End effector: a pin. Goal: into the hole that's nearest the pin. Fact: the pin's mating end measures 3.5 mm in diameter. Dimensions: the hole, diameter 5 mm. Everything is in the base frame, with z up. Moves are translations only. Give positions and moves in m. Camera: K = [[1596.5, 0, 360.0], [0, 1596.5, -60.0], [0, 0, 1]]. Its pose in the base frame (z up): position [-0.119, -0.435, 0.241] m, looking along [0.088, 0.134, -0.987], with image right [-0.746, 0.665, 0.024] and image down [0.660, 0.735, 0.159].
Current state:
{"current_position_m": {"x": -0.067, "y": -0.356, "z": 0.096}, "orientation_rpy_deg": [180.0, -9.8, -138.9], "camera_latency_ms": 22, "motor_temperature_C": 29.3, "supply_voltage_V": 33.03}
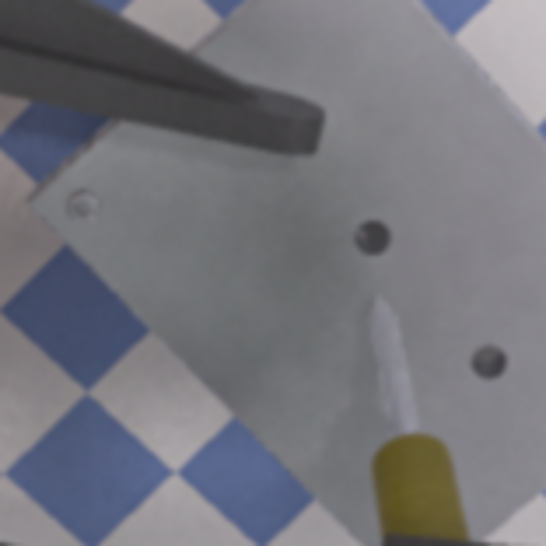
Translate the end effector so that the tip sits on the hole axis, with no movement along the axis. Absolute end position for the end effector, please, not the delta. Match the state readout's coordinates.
{"x": -0.071, "y": -0.361, "z": 0.096}
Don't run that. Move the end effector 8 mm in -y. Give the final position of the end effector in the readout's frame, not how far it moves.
{"x": -0.067, "y": -0.364, "z": 0.096}
